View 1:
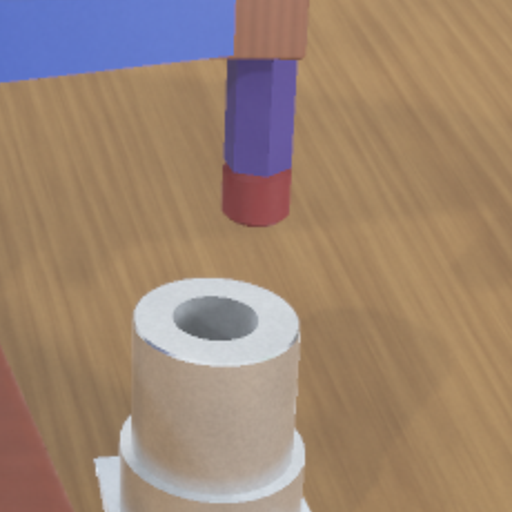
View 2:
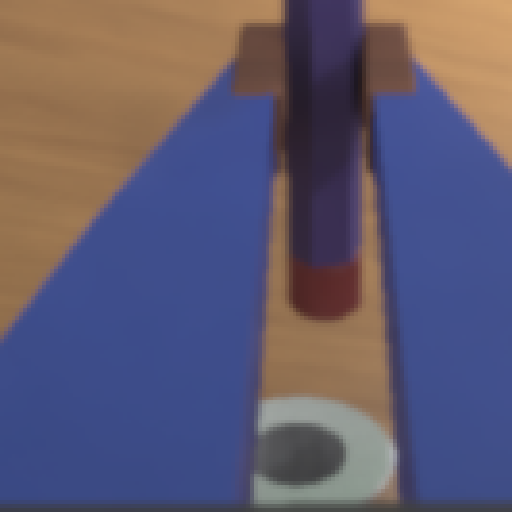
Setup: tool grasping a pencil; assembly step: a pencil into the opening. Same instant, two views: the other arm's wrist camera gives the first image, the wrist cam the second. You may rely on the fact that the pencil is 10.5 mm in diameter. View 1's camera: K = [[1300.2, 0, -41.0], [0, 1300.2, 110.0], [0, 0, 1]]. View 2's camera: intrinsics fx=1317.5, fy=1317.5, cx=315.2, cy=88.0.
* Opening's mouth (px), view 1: [215, 317]
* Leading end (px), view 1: [254, 215]
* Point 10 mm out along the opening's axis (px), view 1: [217, 265]
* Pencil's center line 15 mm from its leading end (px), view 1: [258, 127]
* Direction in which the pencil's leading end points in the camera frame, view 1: [0.04, 0.93, 0.38]
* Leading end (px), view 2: [324, 305]
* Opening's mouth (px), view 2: [297, 453]
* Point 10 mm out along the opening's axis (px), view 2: [296, 395]
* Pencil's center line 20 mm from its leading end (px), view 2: [324, 177]
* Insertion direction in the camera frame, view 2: [0.01, 0.92, 0.38]
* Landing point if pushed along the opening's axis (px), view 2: [325, 430]
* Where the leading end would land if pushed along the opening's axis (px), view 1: [249, 331]

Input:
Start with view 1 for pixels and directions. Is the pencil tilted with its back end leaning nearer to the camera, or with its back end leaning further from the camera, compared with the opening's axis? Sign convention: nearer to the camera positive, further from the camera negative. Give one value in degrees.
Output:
0

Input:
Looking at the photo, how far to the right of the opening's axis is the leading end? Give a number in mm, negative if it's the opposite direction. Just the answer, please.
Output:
6

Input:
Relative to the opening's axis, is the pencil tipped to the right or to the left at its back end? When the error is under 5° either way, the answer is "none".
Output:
none

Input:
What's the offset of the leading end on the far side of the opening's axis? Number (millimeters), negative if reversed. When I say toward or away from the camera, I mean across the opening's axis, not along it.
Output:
-4

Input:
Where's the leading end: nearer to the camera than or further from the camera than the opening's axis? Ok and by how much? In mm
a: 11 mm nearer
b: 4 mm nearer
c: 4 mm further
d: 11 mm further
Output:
b

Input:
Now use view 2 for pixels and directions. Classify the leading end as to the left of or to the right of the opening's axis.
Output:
Right

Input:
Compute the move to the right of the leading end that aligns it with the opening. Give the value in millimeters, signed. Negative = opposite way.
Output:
-4
